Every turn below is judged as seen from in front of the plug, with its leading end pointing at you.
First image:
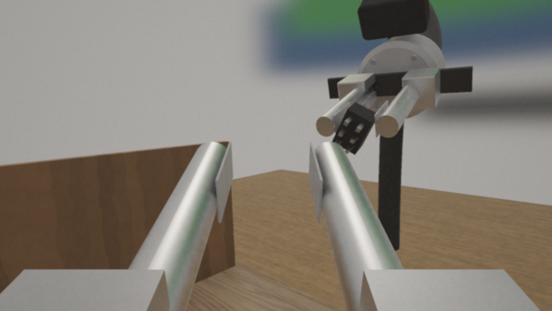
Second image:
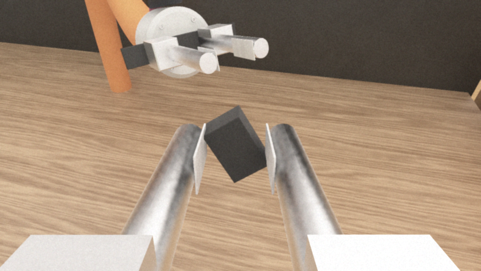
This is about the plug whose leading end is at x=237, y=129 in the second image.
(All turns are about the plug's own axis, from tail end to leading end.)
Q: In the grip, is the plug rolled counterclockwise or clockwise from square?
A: clockwise
